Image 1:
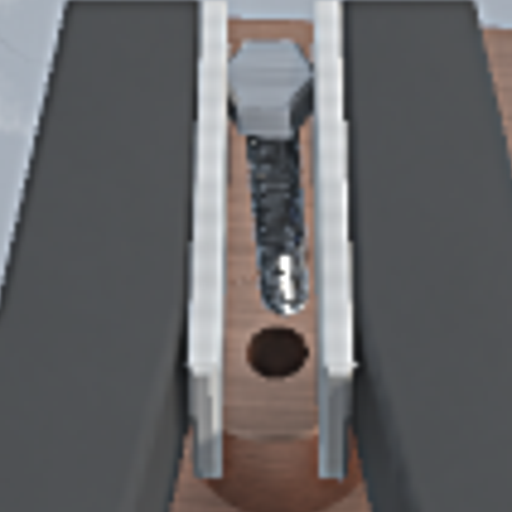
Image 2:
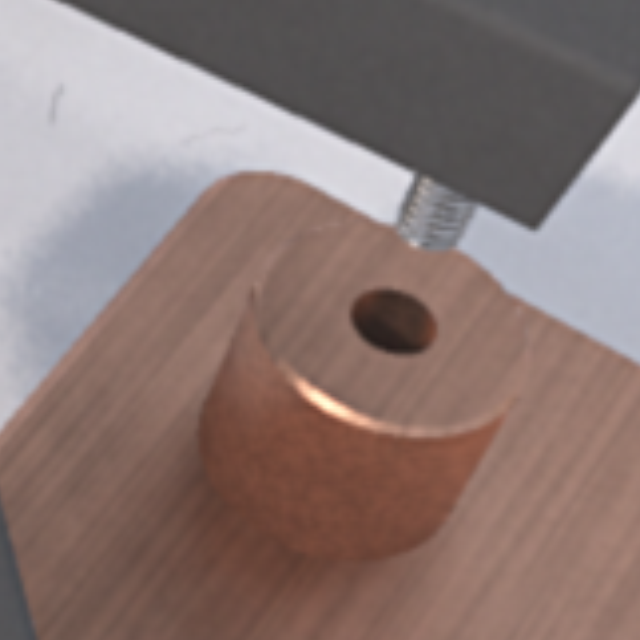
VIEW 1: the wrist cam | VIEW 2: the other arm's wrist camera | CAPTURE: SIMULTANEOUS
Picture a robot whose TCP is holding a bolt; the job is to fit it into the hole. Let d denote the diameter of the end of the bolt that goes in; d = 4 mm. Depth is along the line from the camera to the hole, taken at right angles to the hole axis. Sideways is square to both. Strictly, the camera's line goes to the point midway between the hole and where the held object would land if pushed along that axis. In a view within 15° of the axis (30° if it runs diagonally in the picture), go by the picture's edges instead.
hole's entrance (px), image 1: (277, 352)
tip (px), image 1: (284, 296)
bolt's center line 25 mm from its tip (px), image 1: (269, 94)
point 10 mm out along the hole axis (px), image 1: (271, 284)
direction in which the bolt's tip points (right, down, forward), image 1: [0.05, 0.63, 0.78]
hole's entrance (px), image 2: (393, 321)
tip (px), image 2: (427, 228)
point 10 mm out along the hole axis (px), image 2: (448, 211)
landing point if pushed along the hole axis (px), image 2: (378, 328)
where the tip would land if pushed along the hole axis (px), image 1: (289, 357)
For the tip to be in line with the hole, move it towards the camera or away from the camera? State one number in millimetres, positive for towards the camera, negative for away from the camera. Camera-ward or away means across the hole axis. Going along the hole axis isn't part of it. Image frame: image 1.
-0.6
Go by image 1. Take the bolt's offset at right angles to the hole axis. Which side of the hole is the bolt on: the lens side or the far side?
the lens side
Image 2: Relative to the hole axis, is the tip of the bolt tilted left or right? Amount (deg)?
0 deg
